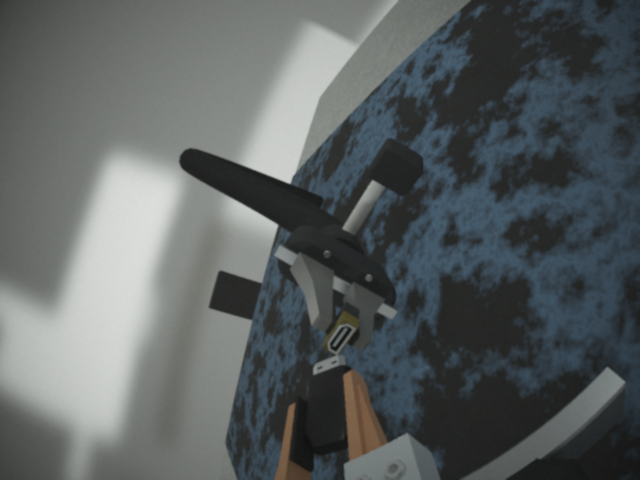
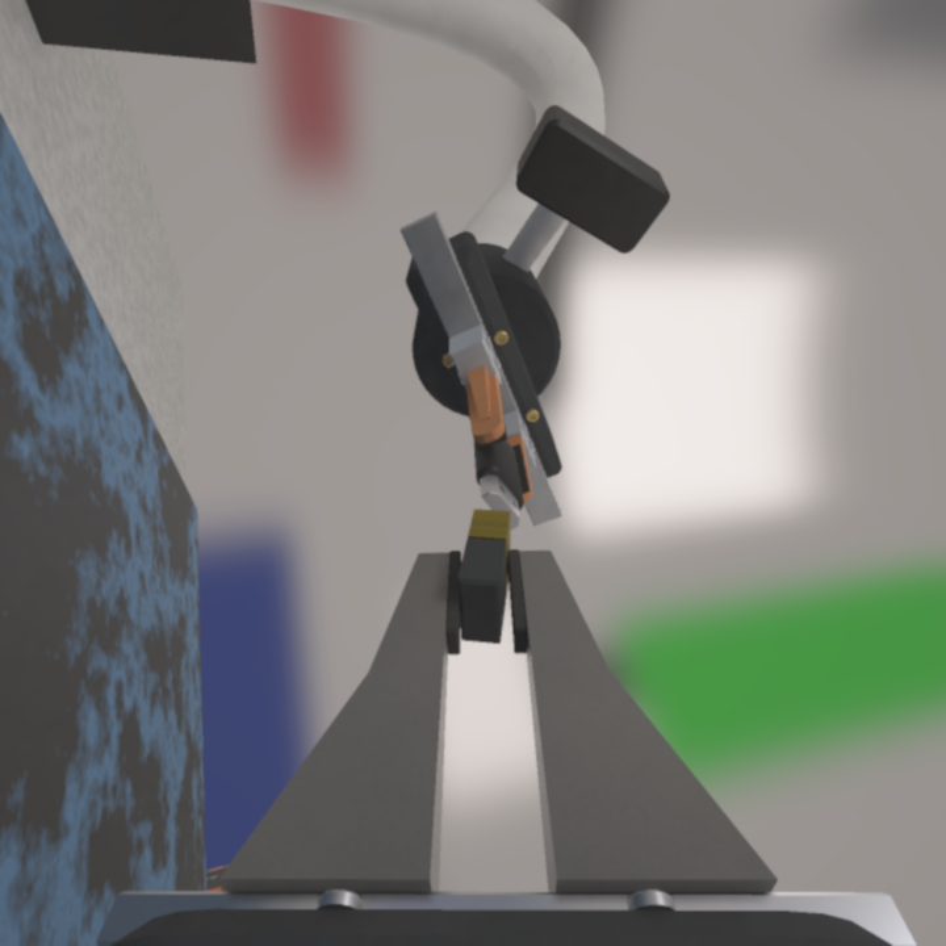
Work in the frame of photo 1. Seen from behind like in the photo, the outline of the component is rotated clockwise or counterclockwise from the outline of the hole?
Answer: clockwise

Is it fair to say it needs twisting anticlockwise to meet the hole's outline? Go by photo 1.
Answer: Yes

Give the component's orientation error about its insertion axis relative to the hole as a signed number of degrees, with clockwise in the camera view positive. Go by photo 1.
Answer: 33°

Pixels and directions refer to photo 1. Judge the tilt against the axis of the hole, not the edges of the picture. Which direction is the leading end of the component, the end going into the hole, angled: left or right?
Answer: left

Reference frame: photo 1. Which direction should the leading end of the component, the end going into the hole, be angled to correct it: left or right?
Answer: right

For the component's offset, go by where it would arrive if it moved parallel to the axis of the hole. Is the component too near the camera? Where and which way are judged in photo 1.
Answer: No

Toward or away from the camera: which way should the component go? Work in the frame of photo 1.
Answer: Toward the camera

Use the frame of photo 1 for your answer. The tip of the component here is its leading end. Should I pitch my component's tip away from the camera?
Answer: Yes.

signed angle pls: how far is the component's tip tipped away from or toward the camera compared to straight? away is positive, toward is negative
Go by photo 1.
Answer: -4°

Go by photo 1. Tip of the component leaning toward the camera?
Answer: Yes

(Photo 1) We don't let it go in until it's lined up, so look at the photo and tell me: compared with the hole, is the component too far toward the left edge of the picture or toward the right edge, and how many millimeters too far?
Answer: Toward the left edge, 2.0 mm
